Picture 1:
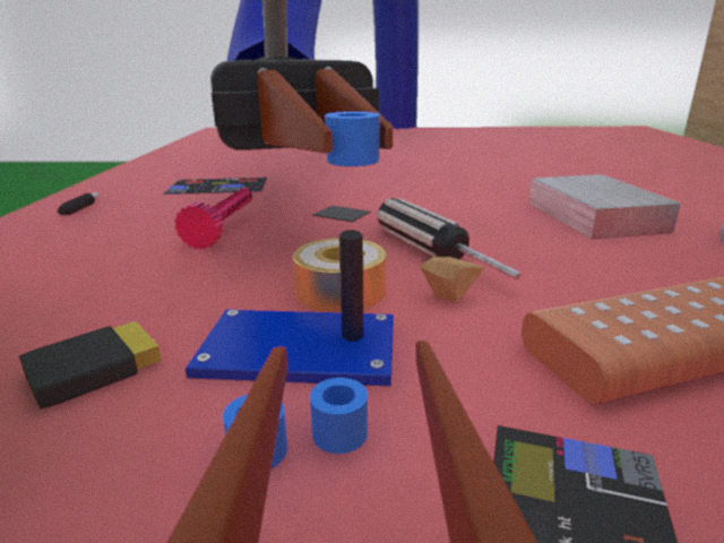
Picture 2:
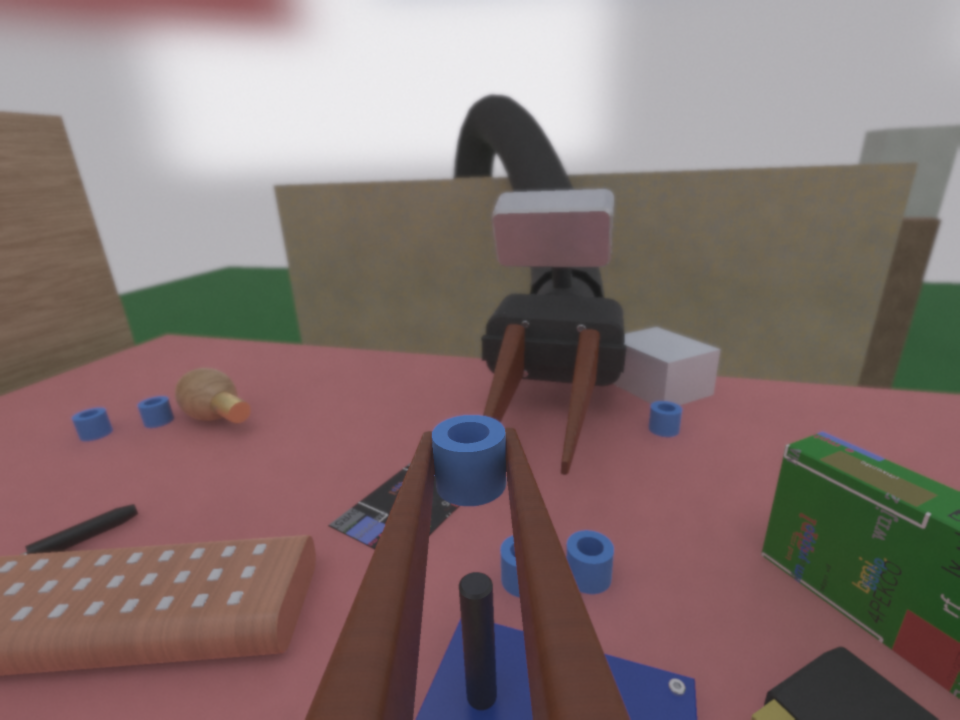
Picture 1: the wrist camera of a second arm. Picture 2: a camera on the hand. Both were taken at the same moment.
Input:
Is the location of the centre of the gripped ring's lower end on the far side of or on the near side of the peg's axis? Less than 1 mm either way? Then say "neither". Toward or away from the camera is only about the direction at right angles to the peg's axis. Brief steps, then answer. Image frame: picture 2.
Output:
Picture 2: lower end at (471, 484), peg at (475, 582)
Picture 1: lower end at (353, 161), peg at (350, 232)
Let g be the gap along the axis, d the offset away from picture 2's camera, and s the offset to the right in picture 2
s ≈ 0.3 mm
In picture 2 it looks 23.2 mm out along the axis: 0.69 g + 0.72 d = 23.2
In picture 1 it looks 24.8 mm out along the axis: 0.94 g - 0.31 d - 0.09 s = 24.8
Solving: g = 28.1 mm, d = 5.3 mm
Final answer: far side
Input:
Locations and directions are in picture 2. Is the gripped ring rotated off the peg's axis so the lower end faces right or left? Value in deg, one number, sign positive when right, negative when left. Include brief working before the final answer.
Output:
Lower end at (471, 484)
10 mm back along its center line: (469, 451)
If it were straight, that would be at (469, 451)
The difference has a component of 0.0 px right
At about 3.98 px/mm, that's 0.0 / 3.98 = 0.0 mm
Its upper end leans asin(0.0 / 10) = 0° that way
Final answer: 0
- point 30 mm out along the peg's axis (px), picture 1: (349, 153)
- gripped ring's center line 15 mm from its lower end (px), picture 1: (352, 116)
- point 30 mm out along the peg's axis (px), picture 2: (470, 490)
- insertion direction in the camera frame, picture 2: [0.04, 0.93, 0.37]
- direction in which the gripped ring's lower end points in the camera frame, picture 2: [0.04, 0.93, 0.37]
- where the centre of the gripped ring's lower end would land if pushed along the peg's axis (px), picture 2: (475, 567)
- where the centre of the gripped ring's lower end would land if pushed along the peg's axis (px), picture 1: (354, 237)
